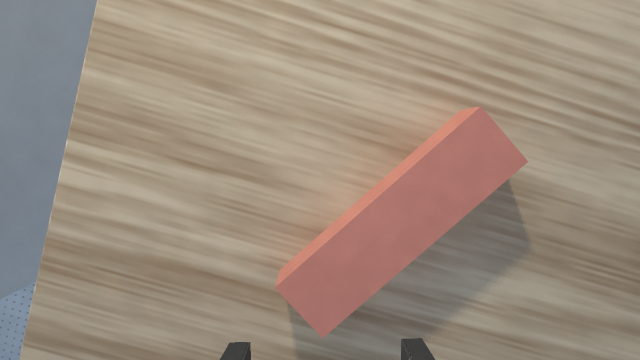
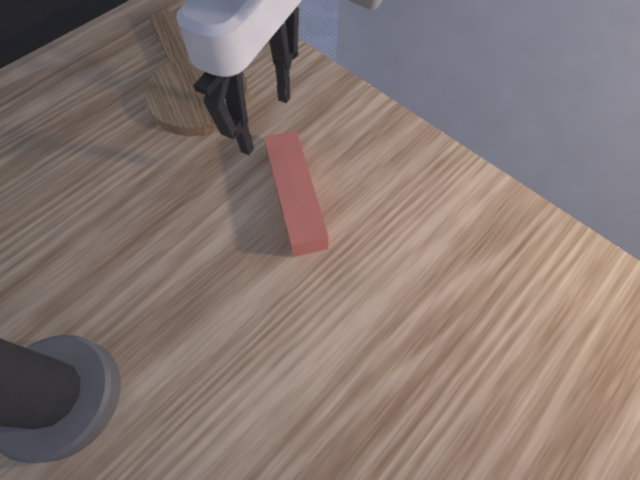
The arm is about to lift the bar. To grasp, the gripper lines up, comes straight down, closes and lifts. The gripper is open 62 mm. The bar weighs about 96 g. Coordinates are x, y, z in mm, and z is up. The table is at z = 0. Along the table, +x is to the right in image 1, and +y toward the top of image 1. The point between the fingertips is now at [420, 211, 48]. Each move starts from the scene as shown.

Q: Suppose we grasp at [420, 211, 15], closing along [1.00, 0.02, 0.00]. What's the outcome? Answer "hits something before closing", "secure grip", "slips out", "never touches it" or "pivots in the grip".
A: slips out

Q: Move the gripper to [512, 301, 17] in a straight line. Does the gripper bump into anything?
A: Yes

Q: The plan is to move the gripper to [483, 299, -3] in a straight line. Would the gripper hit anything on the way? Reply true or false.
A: true
